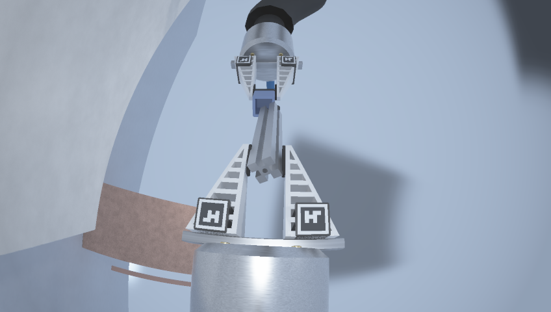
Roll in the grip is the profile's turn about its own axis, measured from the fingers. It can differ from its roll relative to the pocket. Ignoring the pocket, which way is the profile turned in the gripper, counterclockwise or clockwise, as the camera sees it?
It's turned counterclockwise in the gripper.

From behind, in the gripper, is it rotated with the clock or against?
against

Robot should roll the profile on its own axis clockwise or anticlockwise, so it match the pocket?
clockwise

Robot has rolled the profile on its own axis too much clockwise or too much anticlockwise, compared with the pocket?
anticlockwise

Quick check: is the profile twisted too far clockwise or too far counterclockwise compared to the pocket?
counterclockwise

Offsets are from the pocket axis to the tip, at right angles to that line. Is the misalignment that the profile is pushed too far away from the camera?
Yes

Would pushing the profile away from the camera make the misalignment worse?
Yes

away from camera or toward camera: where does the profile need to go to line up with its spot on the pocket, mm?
toward camera, 3 mm

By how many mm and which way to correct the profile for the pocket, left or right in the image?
8 mm left

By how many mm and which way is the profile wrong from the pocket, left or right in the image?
8 mm right

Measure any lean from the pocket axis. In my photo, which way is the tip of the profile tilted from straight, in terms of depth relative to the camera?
Toward the camera

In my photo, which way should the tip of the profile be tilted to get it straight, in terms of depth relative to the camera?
Away from the camera

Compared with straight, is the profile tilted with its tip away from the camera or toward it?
It's tilted with its tip toward the camera.
